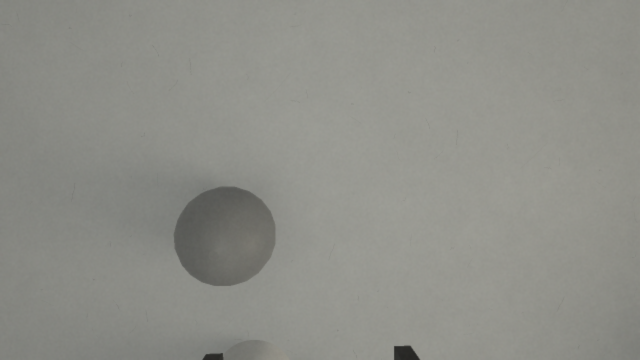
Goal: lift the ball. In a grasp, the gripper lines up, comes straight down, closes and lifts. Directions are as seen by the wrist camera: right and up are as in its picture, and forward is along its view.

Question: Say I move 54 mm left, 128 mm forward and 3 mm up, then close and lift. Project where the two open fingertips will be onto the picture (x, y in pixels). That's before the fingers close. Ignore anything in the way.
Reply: [201, 270] and [291, 267]

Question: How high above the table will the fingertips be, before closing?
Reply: 25 mm

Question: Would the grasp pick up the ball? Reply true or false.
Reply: false
